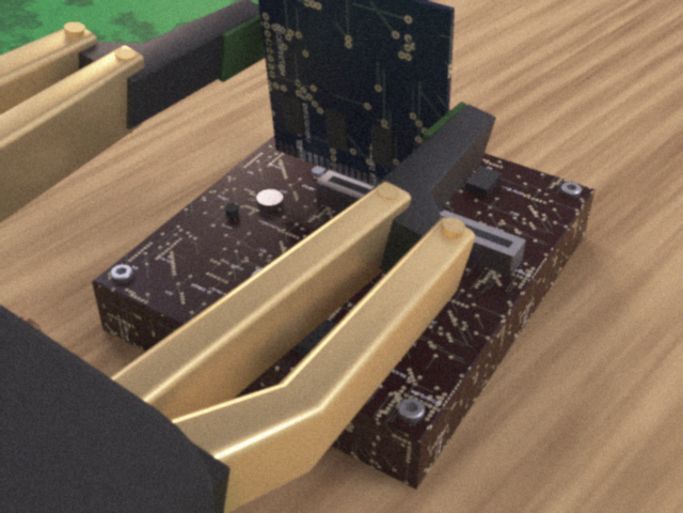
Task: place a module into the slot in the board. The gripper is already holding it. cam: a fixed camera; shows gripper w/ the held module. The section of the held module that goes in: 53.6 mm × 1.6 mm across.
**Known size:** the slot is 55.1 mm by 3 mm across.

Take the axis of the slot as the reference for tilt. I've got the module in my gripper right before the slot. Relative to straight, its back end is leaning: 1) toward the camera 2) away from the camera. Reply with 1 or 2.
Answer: 1

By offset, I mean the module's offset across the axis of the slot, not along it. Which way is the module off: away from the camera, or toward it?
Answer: away

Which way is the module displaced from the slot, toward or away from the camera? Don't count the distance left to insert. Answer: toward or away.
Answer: away

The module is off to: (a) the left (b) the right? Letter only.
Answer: a

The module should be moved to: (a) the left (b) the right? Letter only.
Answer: b

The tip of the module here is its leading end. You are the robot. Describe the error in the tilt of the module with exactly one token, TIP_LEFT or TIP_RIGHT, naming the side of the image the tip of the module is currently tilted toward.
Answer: TIP_RIGHT

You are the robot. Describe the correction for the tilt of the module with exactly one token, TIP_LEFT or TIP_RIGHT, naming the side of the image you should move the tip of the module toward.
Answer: TIP_LEFT

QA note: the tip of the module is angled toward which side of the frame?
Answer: Right
